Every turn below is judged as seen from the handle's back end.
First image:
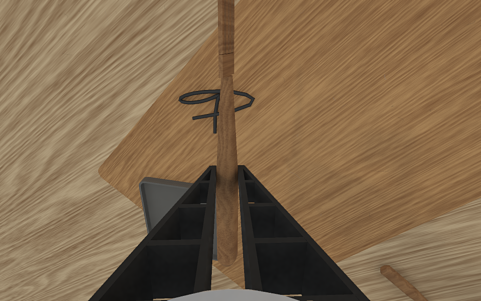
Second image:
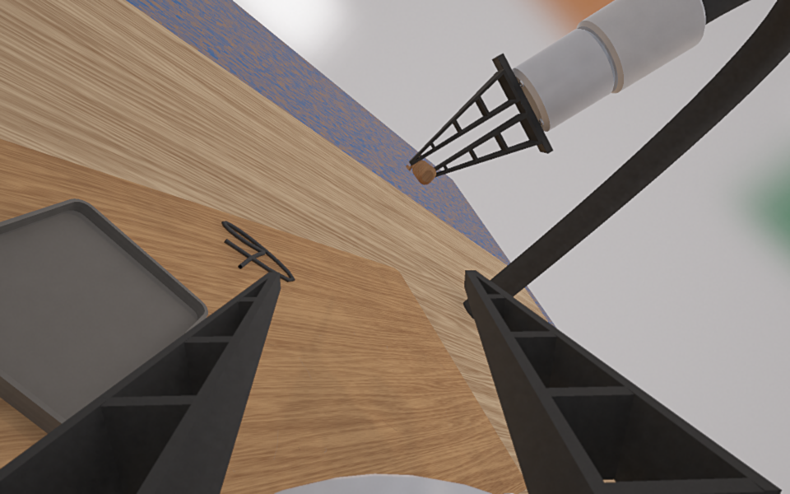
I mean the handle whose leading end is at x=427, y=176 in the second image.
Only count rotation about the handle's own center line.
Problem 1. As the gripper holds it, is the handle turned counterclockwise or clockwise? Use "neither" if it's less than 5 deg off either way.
Clockwise

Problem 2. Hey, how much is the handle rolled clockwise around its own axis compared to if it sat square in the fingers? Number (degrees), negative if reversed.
17.4
